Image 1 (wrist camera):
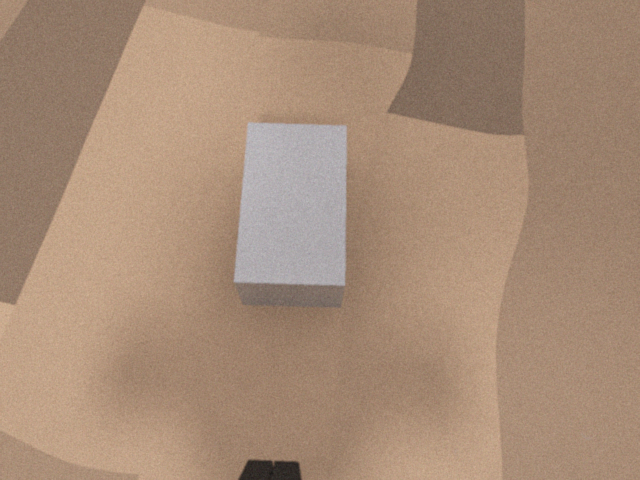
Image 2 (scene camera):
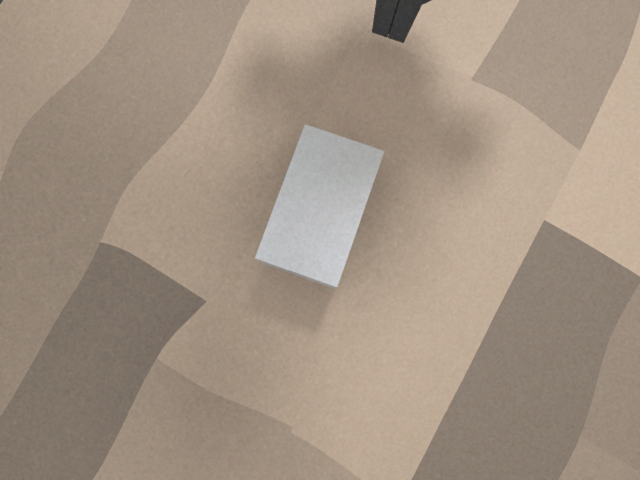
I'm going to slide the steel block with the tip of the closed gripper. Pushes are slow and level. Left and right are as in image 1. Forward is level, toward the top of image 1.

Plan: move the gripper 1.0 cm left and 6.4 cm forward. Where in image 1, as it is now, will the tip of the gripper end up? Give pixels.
(249, 258)

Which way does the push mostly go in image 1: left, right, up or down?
up

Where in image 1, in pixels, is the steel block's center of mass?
(294, 215)

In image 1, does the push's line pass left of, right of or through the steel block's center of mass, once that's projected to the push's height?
Left of it

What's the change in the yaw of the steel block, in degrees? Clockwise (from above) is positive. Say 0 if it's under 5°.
10

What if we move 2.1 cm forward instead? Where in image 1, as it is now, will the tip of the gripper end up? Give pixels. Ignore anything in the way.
(275, 400)
